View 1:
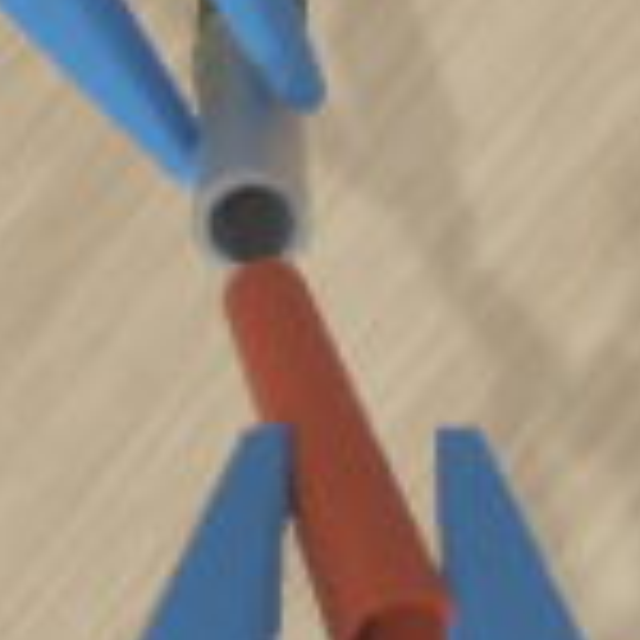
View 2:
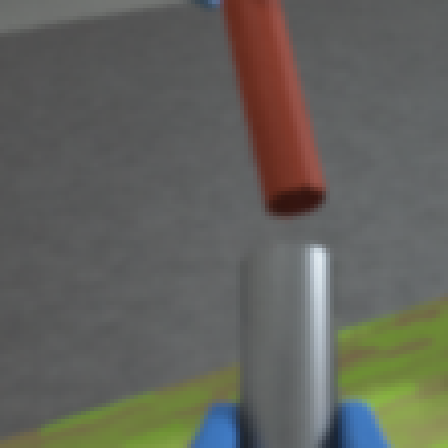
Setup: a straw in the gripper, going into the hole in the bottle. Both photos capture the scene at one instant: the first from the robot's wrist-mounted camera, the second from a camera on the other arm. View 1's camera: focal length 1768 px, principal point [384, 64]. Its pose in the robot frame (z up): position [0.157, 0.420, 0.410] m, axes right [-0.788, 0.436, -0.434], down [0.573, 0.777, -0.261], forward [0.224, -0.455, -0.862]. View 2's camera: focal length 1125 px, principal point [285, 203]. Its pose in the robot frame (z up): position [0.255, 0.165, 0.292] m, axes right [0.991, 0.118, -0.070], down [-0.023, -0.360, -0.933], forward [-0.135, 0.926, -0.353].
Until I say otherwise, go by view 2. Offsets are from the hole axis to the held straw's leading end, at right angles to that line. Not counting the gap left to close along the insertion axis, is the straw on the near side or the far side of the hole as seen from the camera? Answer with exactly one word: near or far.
far
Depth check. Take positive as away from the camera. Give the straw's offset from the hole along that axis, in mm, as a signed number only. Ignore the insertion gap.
+4
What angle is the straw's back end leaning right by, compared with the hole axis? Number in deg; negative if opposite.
-11
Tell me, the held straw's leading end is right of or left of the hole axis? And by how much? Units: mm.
right, 1 mm
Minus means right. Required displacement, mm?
1 mm
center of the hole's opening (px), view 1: [251, 225]
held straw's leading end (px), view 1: [265, 299]
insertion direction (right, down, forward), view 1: [-0.07, -0.37, 0.93]
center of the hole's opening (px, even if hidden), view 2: [288, 262]
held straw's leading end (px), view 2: [295, 202]
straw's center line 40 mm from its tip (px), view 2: [252, 13]
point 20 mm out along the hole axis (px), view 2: [287, 153]
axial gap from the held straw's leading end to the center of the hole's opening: 13 mm
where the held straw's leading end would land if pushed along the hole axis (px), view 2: [296, 271]
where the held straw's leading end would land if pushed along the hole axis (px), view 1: [265, 249]
